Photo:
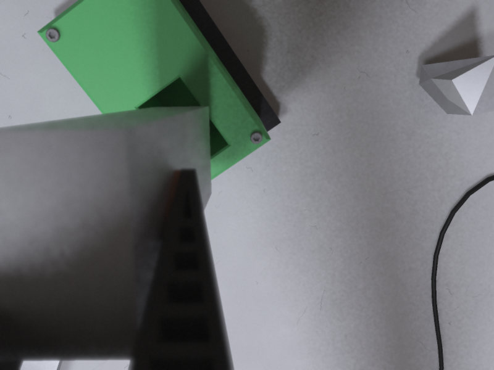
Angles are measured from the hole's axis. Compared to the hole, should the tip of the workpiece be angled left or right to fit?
Left.
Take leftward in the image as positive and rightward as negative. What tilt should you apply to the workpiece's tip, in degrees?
5°
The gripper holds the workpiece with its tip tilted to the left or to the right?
The tip is tilted to the right.
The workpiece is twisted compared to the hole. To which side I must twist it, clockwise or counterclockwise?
Counterclockwise
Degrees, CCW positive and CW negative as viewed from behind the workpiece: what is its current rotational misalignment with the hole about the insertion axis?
-34°
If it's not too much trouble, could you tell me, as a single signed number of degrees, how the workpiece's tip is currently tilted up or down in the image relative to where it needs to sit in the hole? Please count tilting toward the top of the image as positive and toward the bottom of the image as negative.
-7°
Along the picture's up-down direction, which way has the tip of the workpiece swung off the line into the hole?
Downward
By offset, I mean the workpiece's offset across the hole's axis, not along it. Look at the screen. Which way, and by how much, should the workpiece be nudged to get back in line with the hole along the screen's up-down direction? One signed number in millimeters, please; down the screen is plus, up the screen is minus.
-7.3 mm
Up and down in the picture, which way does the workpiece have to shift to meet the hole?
Up
